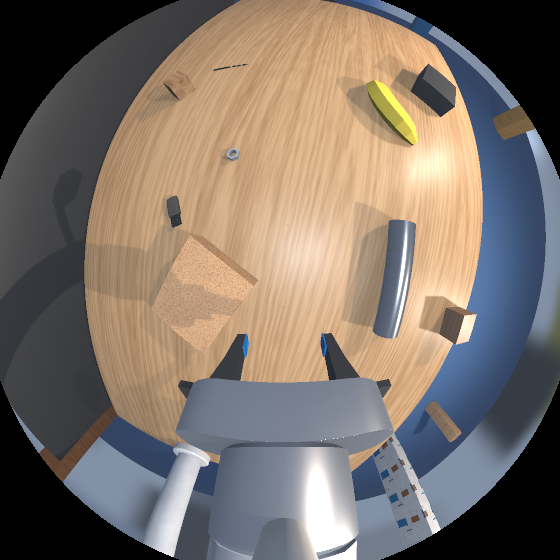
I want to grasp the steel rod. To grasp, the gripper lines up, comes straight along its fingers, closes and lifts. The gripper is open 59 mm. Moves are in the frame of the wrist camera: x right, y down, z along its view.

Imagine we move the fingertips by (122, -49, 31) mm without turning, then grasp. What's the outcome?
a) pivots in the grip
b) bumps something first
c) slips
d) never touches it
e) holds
e
